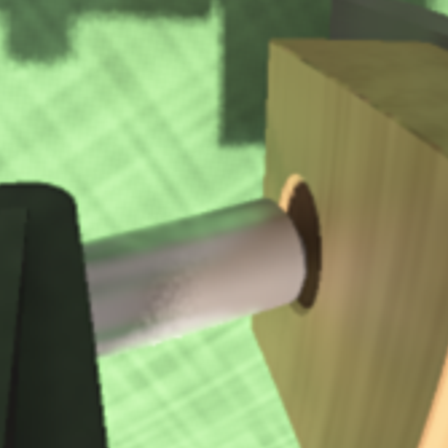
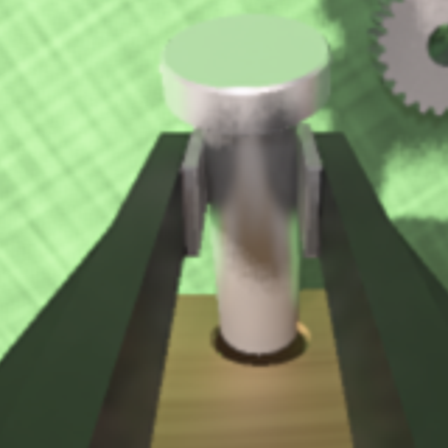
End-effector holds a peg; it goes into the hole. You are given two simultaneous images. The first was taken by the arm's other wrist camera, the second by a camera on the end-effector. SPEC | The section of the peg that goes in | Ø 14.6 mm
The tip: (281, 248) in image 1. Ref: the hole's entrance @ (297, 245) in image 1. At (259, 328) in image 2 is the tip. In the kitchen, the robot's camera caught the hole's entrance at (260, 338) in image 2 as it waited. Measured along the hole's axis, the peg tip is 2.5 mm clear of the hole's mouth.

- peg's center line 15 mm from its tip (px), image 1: (183, 275)
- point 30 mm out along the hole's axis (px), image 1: (79, 256)
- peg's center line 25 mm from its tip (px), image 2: (254, 230)
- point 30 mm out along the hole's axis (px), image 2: (260, 193)
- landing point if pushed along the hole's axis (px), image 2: (259, 339)
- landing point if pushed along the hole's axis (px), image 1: (298, 247)
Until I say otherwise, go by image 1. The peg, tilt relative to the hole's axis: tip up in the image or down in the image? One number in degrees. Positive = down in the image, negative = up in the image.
-11
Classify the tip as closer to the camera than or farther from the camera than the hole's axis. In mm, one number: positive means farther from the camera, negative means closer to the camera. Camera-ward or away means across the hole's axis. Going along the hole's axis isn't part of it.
-0.3
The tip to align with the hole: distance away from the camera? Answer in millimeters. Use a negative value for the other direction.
0.3
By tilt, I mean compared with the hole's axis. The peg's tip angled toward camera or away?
away
